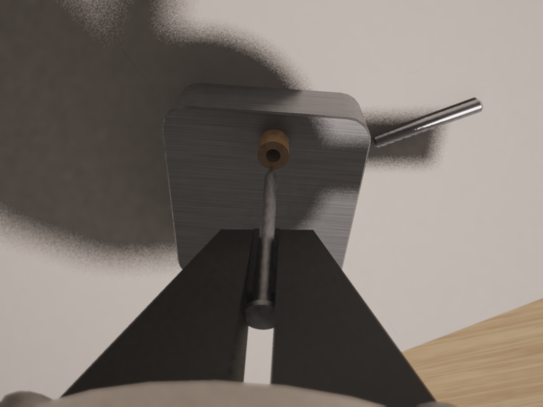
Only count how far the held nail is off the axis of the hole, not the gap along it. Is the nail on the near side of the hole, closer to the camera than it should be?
No
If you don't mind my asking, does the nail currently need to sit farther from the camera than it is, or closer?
closer
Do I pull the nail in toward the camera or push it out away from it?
Pull it in toward the camera, 3.5 mm.
